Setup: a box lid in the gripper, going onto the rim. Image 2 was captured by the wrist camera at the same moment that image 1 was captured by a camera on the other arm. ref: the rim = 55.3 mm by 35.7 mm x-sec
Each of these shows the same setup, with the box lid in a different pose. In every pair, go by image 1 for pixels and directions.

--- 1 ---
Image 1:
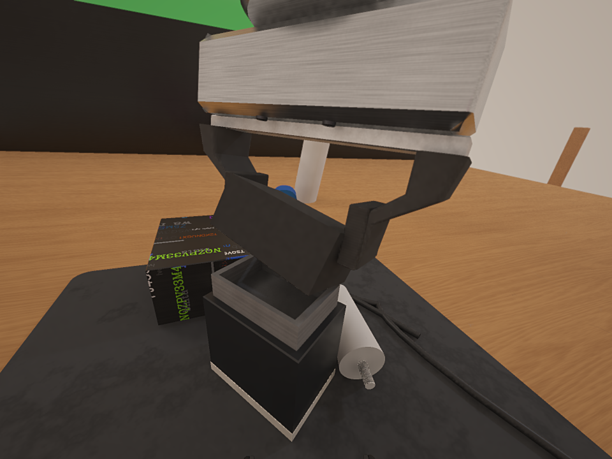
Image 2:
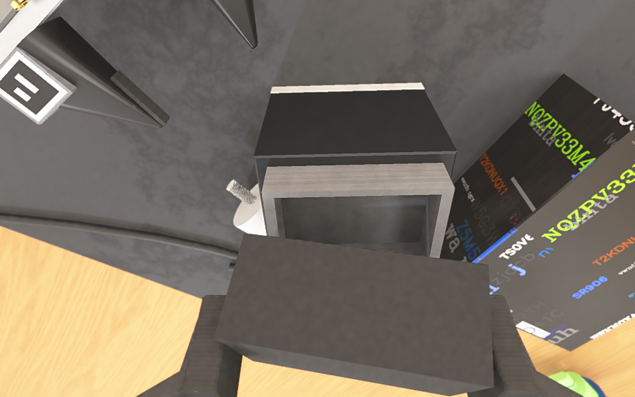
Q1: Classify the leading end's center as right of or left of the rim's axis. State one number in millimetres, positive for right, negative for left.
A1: 1.6
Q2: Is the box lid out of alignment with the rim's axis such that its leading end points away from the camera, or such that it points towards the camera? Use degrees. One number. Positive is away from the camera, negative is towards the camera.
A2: -11.7
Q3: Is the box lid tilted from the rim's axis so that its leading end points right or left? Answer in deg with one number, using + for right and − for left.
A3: -22.6
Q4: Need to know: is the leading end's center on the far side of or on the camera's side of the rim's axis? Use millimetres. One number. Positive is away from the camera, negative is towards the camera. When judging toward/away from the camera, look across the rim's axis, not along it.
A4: 2.1
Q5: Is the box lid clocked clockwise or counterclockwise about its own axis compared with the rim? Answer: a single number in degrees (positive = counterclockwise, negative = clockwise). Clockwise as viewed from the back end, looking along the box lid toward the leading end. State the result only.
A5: 0.1
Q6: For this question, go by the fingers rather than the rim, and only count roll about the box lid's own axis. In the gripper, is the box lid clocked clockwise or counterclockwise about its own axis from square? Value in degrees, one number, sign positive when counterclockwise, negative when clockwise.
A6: 3.8
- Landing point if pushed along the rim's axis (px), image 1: (278, 276)
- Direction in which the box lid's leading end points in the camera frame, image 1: [-0.43, 0.89, 0.16]

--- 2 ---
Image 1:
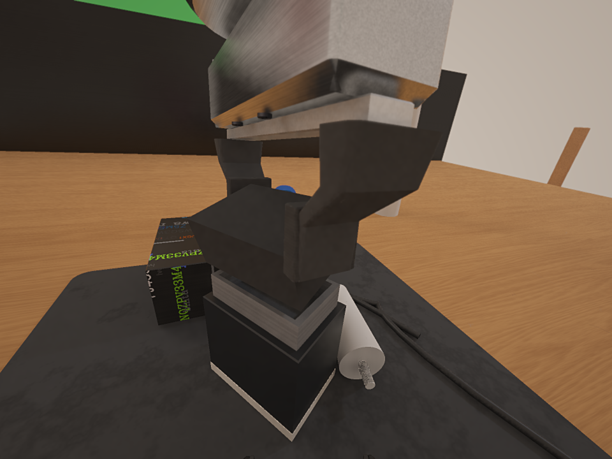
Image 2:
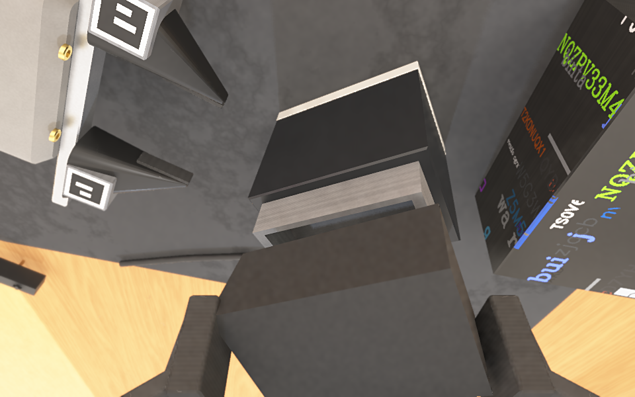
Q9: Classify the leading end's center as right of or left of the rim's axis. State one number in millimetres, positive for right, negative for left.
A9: 0.0
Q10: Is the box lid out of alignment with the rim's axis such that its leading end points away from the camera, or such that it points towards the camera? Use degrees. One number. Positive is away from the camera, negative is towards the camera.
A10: 8.4
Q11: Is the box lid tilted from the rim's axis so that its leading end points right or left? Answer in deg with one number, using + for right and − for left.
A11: 11.5
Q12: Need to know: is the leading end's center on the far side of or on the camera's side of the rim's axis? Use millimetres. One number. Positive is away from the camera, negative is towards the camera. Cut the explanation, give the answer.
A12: 2.5
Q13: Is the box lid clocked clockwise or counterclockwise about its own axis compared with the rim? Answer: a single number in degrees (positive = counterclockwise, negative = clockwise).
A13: -0.4
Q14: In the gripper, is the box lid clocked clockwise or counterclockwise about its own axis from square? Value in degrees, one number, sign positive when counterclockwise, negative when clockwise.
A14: 23.1
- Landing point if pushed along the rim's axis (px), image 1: (275, 276)
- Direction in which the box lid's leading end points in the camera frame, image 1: [0.11, 0.83, 0.55]

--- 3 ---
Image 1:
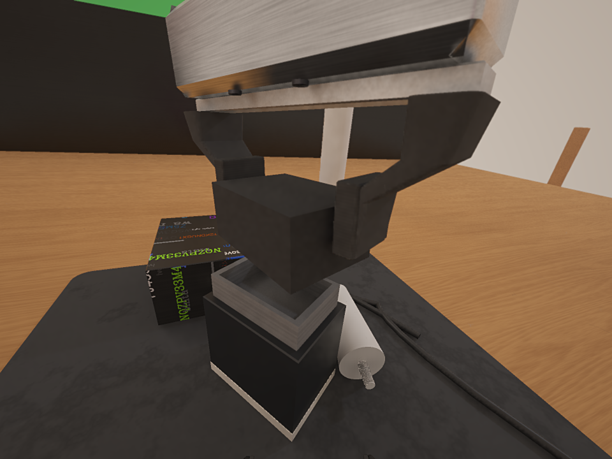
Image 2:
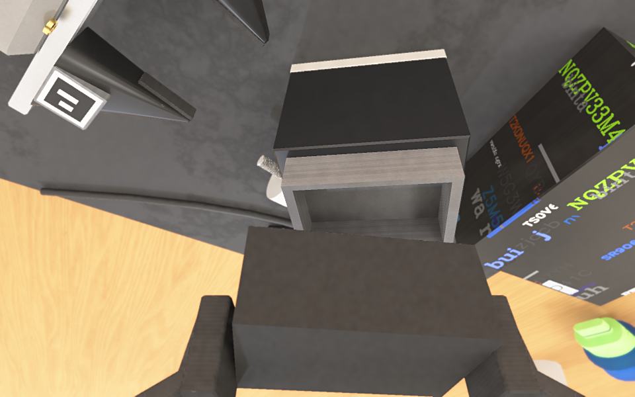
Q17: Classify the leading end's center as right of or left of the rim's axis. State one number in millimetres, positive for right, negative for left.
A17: 5.1
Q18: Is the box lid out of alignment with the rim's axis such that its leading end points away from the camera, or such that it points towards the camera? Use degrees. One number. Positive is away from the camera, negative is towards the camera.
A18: -2.2
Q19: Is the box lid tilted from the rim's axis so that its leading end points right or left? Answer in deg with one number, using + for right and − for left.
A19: 3.0
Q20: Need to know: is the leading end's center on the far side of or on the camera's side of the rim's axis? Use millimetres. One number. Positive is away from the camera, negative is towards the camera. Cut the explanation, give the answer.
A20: -4.8
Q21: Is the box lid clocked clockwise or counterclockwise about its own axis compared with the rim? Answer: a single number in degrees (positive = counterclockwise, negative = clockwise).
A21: -15.7
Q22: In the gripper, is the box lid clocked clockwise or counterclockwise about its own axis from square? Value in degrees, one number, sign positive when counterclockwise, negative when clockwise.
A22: -7.7
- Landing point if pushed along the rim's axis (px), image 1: (285, 285)
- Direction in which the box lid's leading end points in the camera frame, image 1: [-0.02, 0.92, 0.38]

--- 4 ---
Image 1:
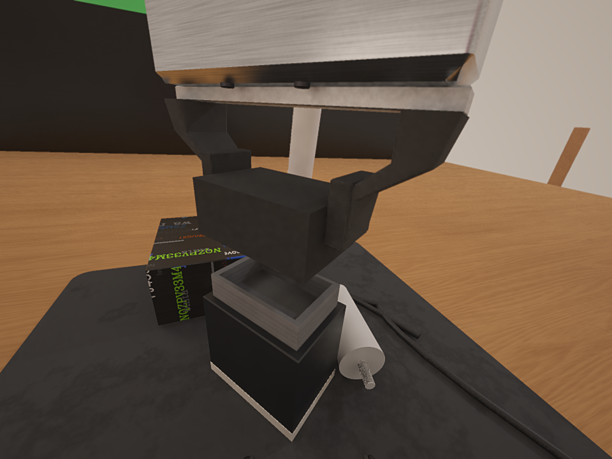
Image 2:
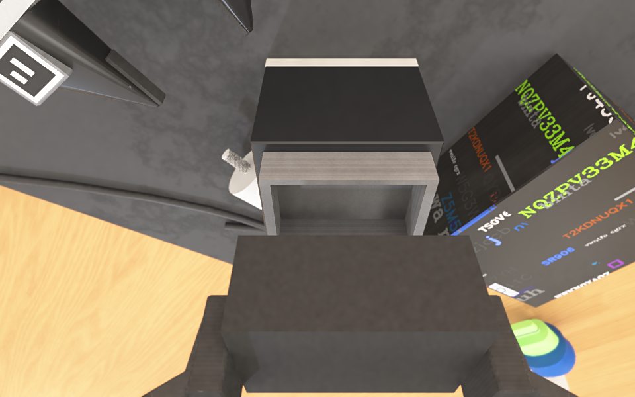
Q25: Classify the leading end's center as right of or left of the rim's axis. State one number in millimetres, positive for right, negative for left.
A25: 0.0
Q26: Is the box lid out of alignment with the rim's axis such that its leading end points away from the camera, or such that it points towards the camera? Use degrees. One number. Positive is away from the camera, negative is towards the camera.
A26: 0.0
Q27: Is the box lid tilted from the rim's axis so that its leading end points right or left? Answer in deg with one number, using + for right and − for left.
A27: 0.0
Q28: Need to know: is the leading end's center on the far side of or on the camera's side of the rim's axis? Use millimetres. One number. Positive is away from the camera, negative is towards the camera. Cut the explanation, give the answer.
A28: 0.0
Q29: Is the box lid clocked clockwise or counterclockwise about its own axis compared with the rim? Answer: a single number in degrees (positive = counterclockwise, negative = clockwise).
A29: 0.0
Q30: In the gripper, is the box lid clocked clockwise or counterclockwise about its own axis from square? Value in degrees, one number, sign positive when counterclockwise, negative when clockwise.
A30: 0.0
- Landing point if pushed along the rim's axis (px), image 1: (275, 279)
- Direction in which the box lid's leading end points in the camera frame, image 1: [-0.07, 0.91, 0.41]

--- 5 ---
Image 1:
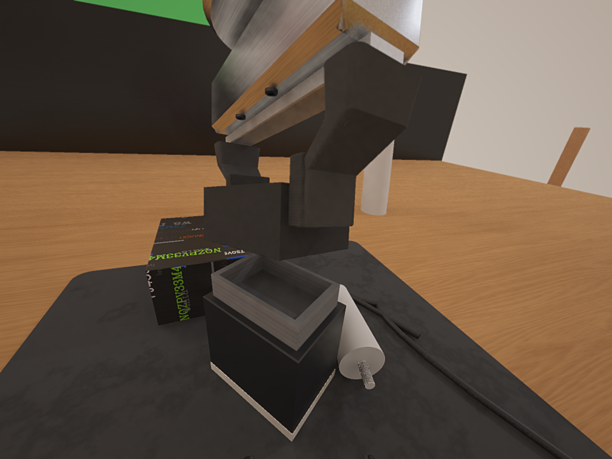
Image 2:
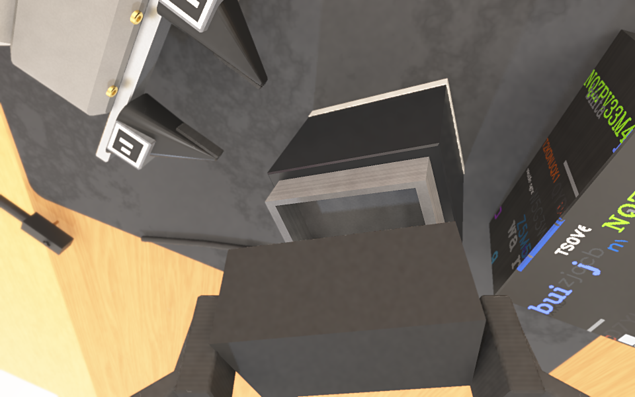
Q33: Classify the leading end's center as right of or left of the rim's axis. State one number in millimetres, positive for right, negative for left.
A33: -2.1
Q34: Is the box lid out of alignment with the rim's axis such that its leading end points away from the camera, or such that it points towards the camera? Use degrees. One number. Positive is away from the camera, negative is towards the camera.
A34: -19.0
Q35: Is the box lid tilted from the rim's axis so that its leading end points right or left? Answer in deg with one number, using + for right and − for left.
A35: -0.1
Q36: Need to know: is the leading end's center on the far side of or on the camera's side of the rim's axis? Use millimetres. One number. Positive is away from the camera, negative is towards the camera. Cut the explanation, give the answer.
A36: 1.9
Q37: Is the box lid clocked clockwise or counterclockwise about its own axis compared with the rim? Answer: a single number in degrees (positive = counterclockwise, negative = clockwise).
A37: -10.6
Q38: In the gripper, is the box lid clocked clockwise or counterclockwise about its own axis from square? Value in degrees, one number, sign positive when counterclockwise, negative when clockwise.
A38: 11.5
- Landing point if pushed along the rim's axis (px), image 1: (271, 277)
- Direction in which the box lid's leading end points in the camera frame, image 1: [-0.04, 0.99, 0.10]

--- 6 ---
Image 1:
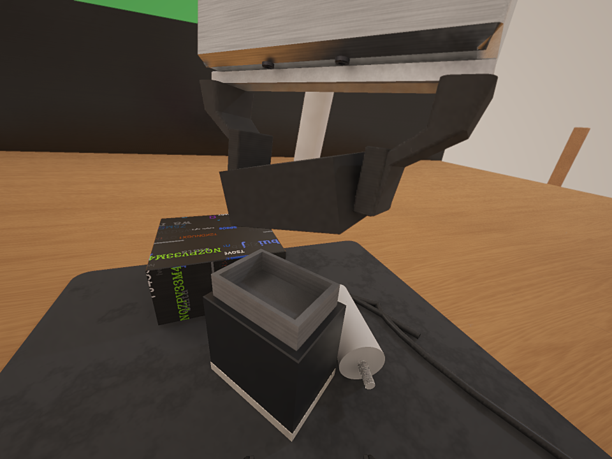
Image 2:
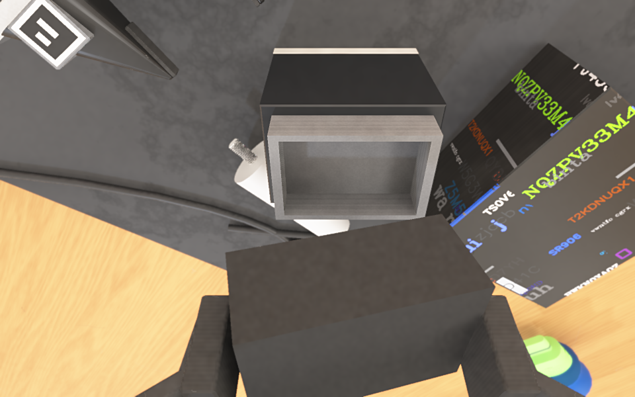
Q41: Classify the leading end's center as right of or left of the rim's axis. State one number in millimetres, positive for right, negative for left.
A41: 12.6
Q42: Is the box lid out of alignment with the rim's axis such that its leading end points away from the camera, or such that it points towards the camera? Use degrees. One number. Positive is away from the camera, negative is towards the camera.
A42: -8.6
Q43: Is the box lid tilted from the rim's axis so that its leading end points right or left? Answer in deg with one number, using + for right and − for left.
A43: 11.2
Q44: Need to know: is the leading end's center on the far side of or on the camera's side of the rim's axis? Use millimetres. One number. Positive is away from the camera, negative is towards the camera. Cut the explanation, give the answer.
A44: 7.0
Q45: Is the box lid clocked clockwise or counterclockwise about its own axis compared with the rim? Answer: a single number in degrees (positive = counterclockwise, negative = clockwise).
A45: 0.0
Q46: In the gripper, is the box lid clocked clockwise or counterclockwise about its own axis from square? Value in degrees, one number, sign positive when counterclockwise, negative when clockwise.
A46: 0.0
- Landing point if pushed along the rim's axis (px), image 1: (300, 272)
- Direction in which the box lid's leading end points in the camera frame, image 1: [0.13, 0.95, 0.28]
